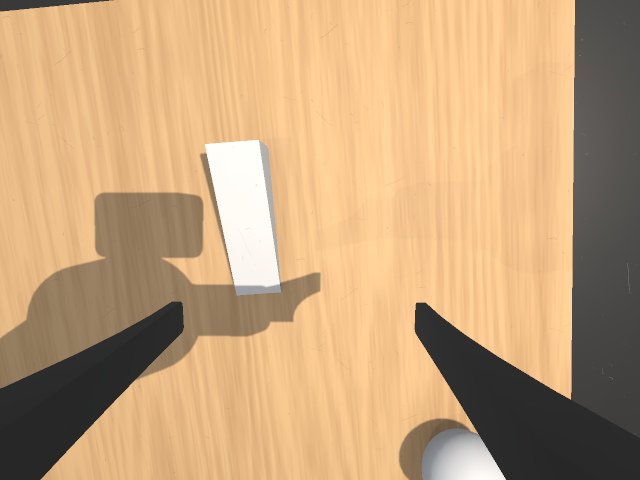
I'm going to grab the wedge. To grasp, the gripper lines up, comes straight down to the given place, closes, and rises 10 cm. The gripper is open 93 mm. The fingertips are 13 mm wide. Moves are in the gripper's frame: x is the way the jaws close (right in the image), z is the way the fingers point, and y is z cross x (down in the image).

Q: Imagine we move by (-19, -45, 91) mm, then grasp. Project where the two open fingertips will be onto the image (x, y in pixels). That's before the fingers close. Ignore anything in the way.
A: (206, 199) and (351, 199)

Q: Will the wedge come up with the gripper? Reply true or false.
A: true

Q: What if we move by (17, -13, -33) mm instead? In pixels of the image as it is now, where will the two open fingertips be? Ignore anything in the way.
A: (192, 312) and (500, 314)

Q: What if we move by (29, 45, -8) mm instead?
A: (252, 433) and (489, 434)

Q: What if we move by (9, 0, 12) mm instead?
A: (213, 306) and (427, 307)

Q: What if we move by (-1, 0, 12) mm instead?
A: (193, 305) and (406, 306)

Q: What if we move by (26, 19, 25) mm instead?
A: (259, 334) and (454, 335)

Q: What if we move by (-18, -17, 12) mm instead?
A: (150, 267) and (366, 268)

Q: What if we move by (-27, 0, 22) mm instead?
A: (145, 298) and (345, 299)

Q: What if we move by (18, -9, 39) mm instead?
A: (247, 272) and (430, 273)
